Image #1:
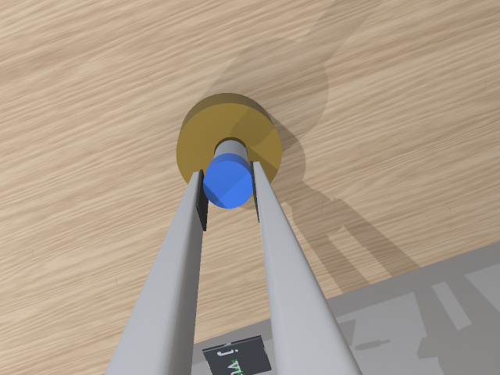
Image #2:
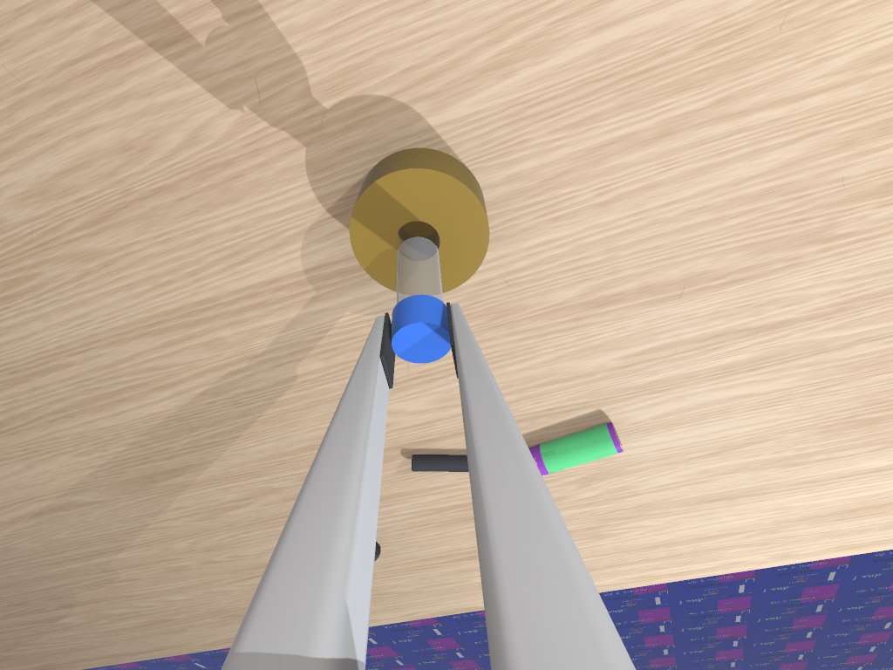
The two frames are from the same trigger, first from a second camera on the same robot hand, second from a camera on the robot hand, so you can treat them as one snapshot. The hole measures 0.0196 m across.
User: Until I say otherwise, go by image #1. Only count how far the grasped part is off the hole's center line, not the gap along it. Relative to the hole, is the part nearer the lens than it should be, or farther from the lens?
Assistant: Nearer

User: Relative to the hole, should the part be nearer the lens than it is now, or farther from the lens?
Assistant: Farther

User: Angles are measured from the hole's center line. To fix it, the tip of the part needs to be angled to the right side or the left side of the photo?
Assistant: It needs to be angled to the left side.

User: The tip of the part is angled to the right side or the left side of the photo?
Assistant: It is angled to the right side.

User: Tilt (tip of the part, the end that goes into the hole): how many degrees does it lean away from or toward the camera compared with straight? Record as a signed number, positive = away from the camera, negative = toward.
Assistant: 8°

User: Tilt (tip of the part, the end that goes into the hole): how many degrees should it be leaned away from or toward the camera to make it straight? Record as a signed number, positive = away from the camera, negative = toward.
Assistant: -8°
